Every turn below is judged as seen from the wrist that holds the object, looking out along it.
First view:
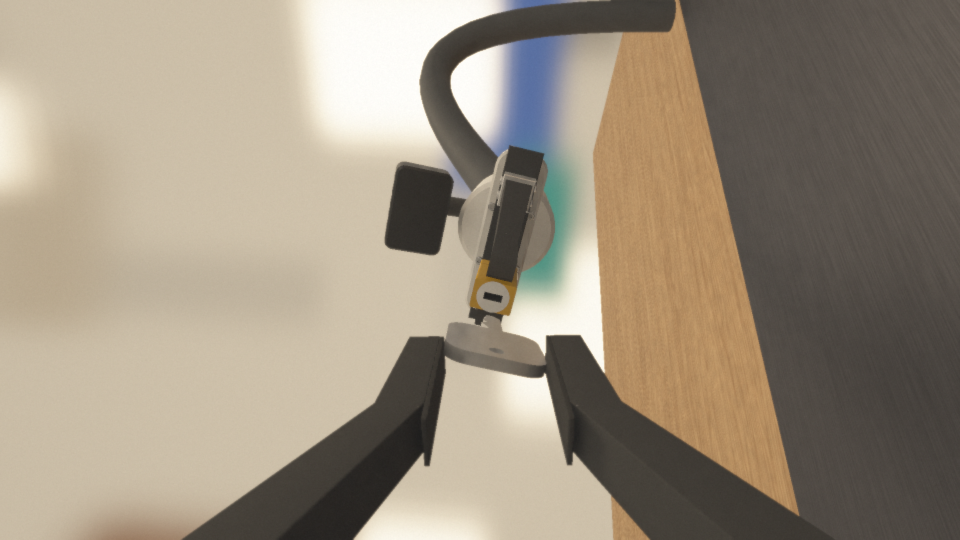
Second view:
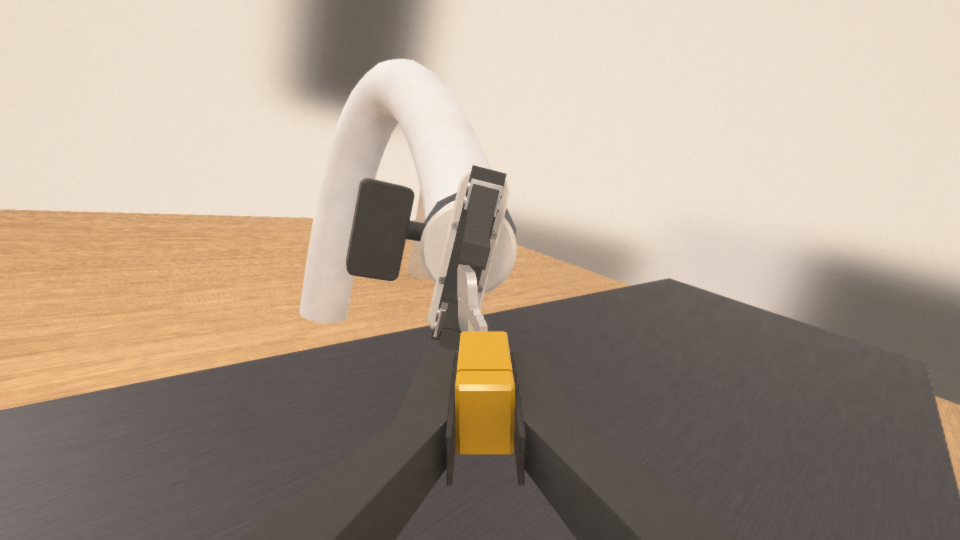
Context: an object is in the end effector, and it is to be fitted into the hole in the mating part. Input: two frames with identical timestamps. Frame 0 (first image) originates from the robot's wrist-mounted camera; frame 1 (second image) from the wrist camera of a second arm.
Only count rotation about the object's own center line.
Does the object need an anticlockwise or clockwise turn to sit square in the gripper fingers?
anticlockwise
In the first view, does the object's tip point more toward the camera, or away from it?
away
